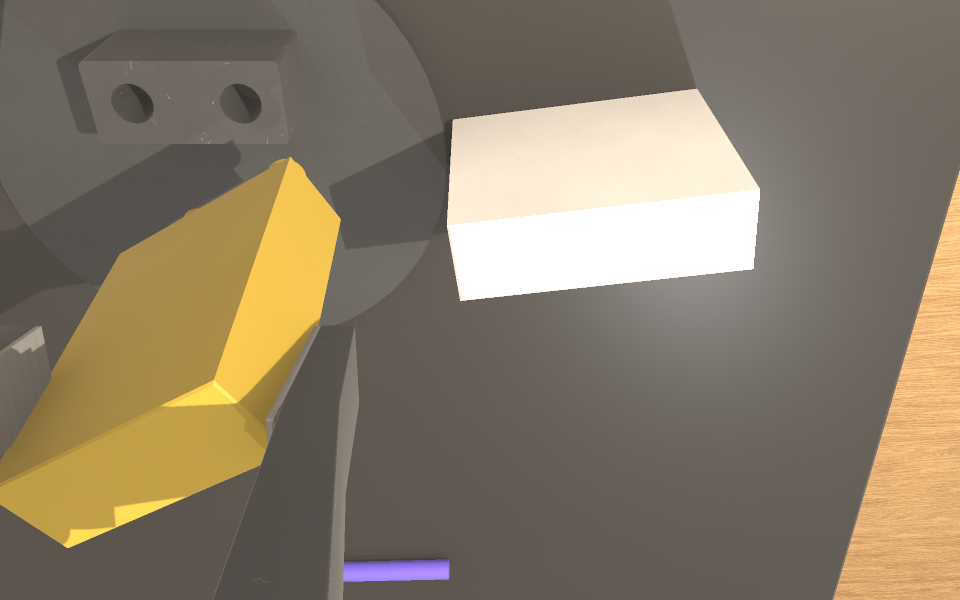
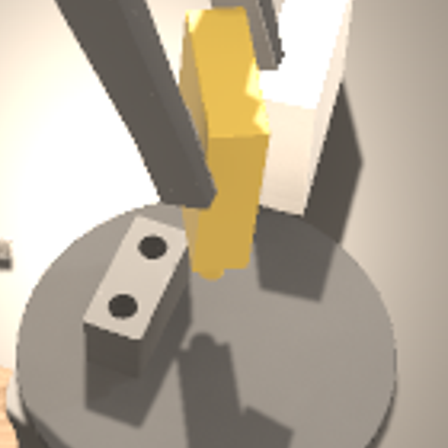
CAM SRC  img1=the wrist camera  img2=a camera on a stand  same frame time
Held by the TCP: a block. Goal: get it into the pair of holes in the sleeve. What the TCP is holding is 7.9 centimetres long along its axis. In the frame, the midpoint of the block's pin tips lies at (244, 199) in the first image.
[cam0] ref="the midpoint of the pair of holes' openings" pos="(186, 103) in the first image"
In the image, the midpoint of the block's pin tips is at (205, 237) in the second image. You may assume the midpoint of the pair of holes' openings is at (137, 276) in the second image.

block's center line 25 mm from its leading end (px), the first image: (218, 263)
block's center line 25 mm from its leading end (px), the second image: (211, 189)
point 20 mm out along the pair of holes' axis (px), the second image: (137, 239)
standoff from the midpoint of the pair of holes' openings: 13 mm
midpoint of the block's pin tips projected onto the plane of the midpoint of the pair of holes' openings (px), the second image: (204, 262)
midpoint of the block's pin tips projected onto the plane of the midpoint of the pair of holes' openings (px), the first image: (257, 172)
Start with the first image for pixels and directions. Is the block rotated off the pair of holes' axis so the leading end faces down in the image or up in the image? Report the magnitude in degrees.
3° up
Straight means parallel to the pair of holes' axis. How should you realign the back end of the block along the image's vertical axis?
Tilt it up
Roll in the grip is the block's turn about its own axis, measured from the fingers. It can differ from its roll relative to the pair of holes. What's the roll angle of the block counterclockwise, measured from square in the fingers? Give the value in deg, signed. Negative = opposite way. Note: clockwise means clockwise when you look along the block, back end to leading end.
30
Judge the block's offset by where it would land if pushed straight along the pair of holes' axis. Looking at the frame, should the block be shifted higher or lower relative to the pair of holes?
Higher
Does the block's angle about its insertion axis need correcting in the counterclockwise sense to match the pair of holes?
No.
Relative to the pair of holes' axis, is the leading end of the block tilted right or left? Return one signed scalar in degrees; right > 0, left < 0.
-1
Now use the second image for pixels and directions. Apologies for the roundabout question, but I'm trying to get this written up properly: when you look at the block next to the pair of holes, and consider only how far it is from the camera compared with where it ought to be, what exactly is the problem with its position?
It's too far from the camera
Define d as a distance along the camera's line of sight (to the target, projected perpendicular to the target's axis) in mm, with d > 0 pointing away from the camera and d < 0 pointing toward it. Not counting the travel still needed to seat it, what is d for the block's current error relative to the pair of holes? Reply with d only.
6
